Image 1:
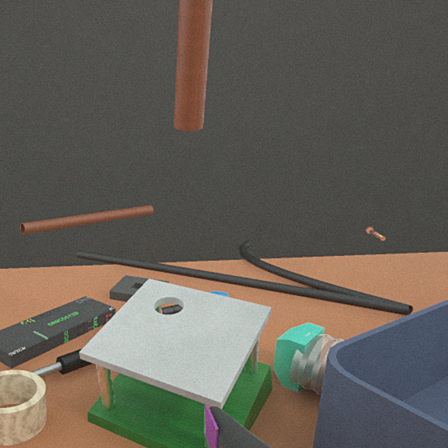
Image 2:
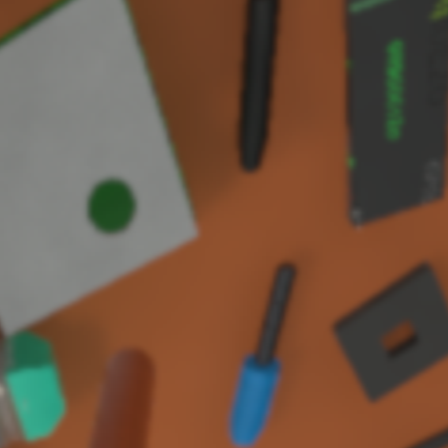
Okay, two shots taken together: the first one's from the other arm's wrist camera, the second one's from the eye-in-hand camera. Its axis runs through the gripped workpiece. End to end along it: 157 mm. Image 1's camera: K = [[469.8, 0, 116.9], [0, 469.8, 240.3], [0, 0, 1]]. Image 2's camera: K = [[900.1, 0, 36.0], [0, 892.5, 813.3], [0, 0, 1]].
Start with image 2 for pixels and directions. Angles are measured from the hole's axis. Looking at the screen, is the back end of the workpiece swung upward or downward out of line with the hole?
downward

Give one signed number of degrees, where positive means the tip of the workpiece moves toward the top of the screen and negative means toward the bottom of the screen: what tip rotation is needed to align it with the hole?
-3.7

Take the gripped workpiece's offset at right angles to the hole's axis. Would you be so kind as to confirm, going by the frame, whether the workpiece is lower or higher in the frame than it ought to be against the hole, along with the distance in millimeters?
Lower, 17.5 mm

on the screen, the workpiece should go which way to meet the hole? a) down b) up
b

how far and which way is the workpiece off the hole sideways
4.9 mm right

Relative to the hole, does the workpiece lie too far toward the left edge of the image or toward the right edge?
It lies too far toward the right edge.

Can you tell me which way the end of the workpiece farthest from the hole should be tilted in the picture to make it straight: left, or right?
Right

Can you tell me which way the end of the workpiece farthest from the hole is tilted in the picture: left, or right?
Left

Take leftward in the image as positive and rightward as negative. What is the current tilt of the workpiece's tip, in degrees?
-4.3°
